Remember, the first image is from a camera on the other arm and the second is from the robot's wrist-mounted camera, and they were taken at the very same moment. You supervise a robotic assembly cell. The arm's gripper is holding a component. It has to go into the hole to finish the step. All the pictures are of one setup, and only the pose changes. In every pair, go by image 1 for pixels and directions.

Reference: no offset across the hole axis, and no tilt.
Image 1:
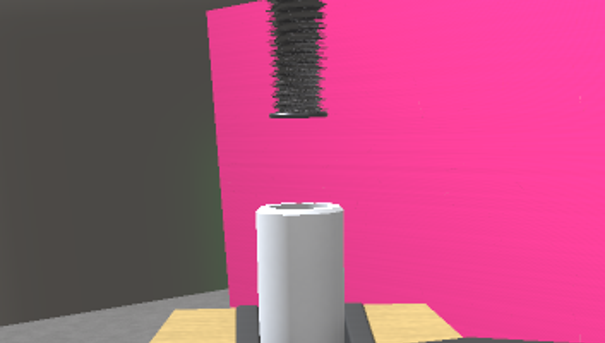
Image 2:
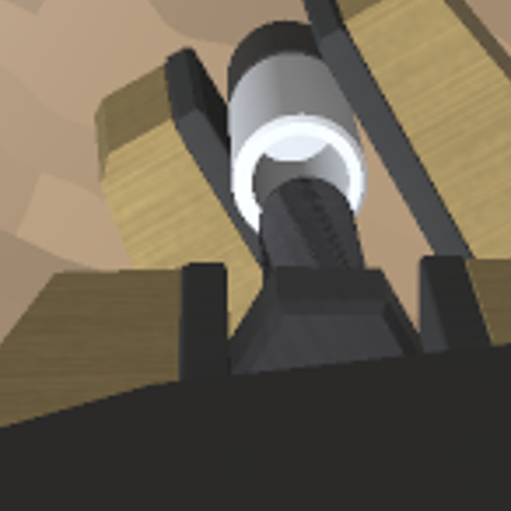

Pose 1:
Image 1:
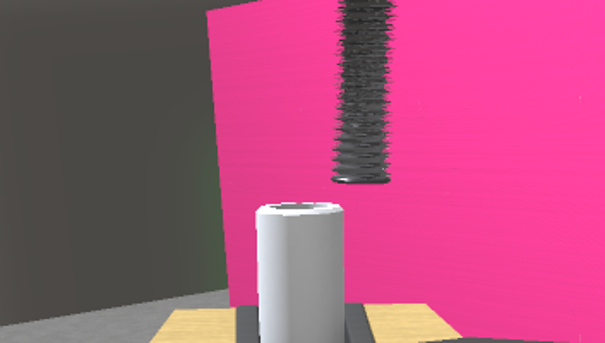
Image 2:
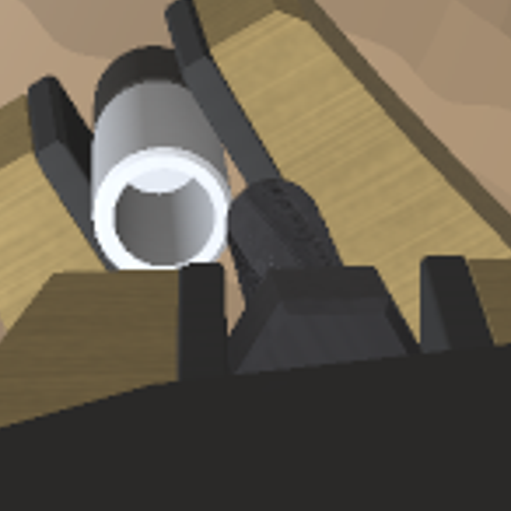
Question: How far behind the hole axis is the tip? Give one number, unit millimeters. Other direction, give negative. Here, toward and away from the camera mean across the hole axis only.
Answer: -2.5

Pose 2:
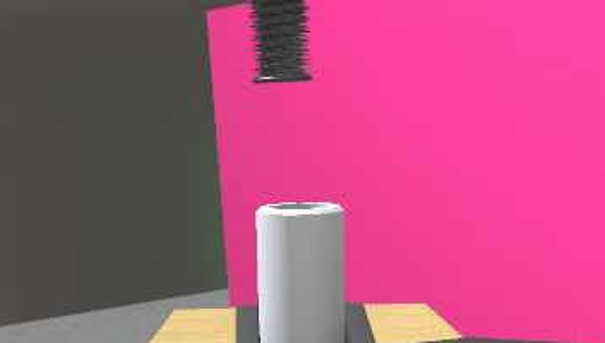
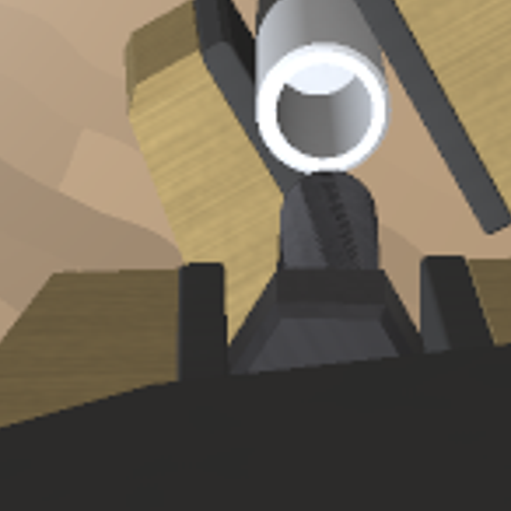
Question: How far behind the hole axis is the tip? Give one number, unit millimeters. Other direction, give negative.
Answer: -2.8
